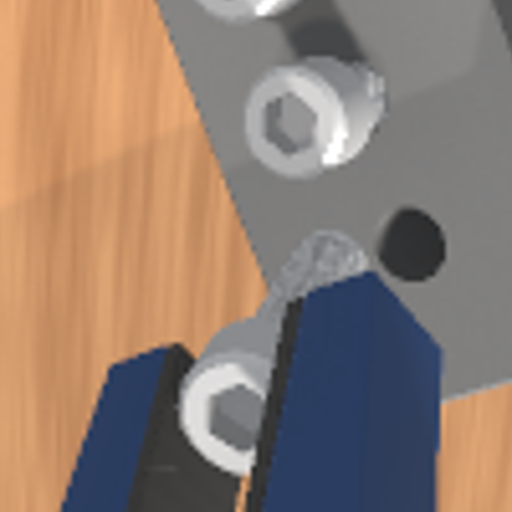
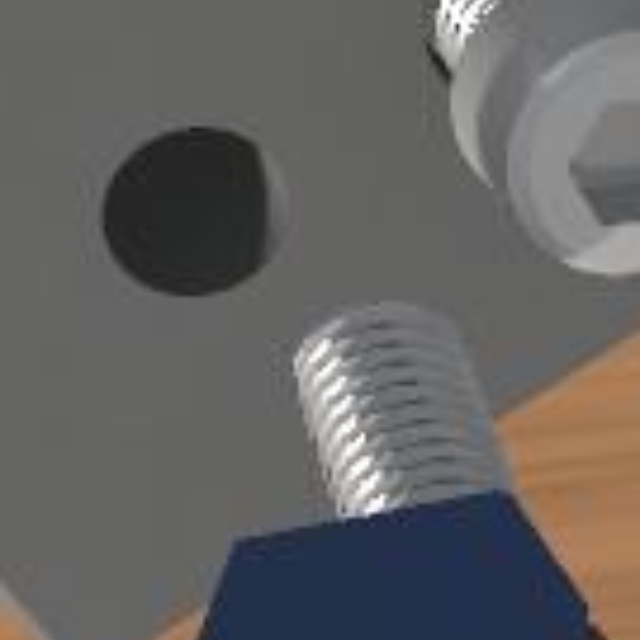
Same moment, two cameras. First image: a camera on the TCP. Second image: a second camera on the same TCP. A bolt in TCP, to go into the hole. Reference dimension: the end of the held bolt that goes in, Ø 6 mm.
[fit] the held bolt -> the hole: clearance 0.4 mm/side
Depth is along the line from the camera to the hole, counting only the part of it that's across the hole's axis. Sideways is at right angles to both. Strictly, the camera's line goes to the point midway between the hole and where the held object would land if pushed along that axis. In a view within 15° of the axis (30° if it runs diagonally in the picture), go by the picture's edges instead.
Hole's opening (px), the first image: [409, 245]
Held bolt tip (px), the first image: [331, 263]
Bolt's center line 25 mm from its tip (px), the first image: [245, 410]
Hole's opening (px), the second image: [196, 213]
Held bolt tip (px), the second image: [378, 362]
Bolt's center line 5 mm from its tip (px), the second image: [413, 461]
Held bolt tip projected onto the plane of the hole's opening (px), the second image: [245, 183]
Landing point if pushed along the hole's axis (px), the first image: [401, 223]

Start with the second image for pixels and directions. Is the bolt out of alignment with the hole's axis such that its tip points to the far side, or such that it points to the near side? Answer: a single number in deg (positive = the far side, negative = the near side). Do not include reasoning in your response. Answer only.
-8

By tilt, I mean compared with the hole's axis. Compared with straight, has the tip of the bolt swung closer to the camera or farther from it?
closer

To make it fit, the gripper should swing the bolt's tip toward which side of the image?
Left

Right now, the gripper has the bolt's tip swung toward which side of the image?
Right

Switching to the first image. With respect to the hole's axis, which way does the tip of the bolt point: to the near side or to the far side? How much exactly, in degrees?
Far side, 6 degrees

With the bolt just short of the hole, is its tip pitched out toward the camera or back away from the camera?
Back away from the camera

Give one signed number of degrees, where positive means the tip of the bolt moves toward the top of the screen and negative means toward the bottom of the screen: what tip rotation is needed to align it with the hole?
-13

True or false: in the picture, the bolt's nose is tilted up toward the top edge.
True
